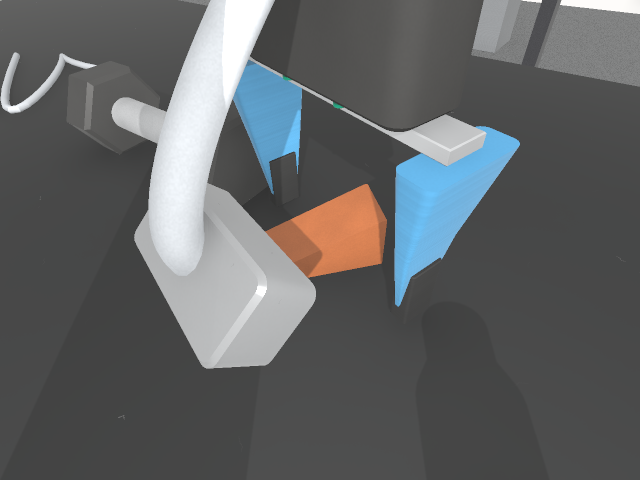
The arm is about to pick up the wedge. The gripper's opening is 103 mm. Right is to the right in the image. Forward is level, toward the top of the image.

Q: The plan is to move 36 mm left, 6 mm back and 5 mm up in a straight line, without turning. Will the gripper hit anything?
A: Yes
